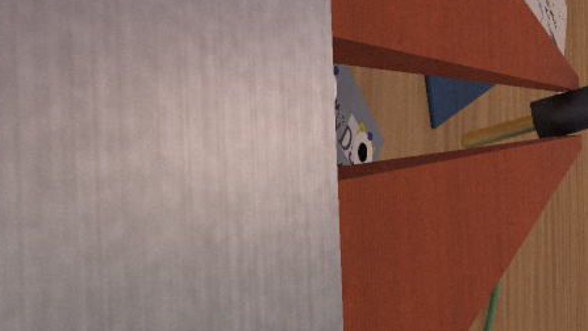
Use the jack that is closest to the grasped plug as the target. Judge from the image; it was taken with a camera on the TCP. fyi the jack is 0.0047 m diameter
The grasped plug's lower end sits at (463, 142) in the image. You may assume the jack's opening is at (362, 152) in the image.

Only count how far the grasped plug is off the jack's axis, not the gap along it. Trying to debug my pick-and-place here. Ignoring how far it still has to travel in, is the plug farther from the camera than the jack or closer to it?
Farther
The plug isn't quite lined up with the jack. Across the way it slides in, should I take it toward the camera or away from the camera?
toward
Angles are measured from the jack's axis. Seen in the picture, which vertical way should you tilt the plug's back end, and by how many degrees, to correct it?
Down, 13°
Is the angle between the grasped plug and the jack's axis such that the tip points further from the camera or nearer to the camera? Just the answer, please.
nearer
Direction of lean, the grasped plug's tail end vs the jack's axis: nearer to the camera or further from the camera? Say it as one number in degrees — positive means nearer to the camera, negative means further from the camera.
-3
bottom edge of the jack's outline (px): (362, 162)
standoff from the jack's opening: 23 mm
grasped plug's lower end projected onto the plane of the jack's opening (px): (368, 146)
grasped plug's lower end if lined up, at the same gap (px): (458, 148)
